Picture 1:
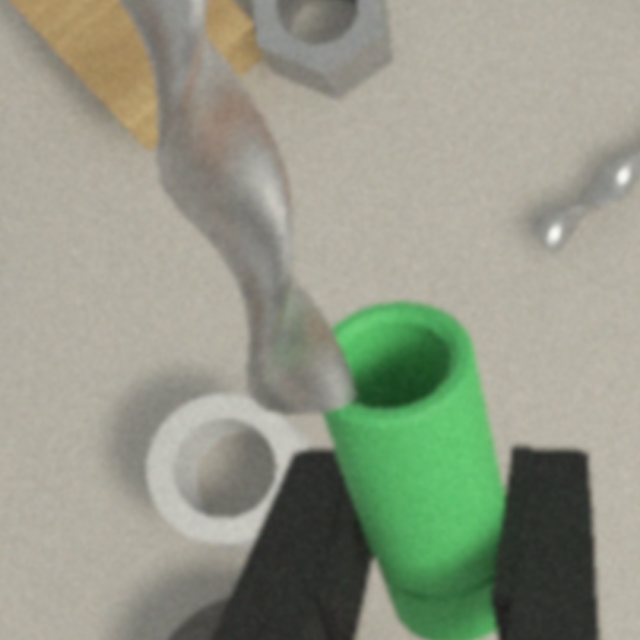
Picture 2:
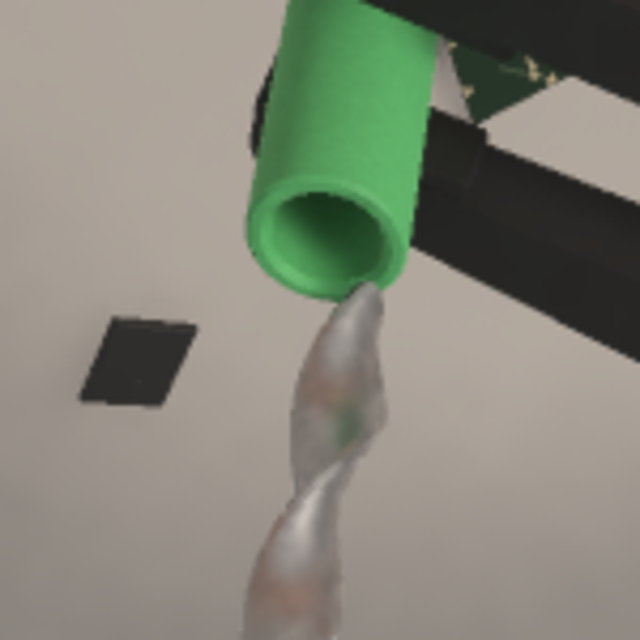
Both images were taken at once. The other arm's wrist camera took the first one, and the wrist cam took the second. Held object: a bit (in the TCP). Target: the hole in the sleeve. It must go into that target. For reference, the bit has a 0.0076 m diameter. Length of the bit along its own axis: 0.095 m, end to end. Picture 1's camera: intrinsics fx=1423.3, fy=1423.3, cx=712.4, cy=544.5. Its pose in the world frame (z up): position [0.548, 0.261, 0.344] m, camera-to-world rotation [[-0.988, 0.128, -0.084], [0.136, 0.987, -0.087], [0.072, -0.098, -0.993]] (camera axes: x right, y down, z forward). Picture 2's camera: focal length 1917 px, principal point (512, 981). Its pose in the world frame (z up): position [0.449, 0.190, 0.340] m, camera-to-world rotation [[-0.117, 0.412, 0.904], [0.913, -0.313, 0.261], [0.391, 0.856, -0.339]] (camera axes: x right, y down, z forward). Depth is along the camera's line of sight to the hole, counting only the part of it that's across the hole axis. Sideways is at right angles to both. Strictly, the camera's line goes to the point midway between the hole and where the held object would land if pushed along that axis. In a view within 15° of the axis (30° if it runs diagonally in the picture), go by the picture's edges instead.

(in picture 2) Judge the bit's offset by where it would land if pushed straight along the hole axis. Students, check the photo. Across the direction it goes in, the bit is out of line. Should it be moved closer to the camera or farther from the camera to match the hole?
Closer
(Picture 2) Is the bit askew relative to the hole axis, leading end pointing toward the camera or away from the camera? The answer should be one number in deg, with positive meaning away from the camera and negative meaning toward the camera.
-0.8
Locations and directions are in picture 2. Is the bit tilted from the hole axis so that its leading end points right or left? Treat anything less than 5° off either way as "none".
none
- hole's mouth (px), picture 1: (391, 358)
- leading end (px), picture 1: (305, 397)
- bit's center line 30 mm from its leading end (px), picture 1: (179, 54)
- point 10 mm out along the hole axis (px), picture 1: (365, 266)
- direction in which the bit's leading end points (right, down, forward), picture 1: [0.02, 0.59, 0.81]
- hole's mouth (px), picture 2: (325, 244)
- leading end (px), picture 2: (361, 313)
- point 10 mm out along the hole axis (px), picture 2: (309, 342)
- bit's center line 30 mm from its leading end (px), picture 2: (293, 617)
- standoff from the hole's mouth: 0.0003 m
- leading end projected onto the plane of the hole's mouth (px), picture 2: (362, 311)
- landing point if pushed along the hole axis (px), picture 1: (306, 400)
